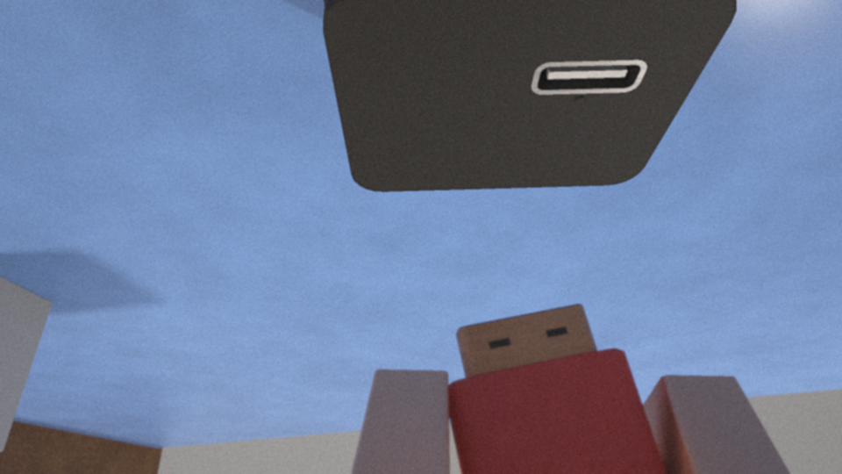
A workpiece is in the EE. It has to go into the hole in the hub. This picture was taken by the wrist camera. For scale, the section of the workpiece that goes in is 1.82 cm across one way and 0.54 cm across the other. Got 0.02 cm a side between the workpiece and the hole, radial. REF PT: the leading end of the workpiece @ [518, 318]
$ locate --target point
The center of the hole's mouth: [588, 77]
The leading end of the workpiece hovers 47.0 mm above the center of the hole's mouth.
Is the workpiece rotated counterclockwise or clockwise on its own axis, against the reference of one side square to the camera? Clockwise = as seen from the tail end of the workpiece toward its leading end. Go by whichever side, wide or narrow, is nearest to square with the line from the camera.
clockwise

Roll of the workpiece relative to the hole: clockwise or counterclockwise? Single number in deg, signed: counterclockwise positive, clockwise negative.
0

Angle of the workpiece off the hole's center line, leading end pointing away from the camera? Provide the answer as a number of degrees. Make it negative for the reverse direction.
-10

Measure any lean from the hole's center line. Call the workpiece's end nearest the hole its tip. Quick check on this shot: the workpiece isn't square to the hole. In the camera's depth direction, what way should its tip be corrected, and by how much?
Away from the camera, 10°

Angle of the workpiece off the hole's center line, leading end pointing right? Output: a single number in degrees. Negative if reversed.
-7

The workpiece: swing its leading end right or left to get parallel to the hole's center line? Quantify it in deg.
7° right

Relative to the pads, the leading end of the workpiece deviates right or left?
left

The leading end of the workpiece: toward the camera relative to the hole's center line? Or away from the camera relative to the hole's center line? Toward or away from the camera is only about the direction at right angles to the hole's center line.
toward

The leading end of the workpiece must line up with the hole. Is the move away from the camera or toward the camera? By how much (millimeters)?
6.2 mm away
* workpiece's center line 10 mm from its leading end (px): [537, 390]
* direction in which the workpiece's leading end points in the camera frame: [-0.19, -0.91, 0.37]
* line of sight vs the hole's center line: 47°
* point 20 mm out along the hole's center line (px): [610, 163]
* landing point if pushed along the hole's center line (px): [487, 79]
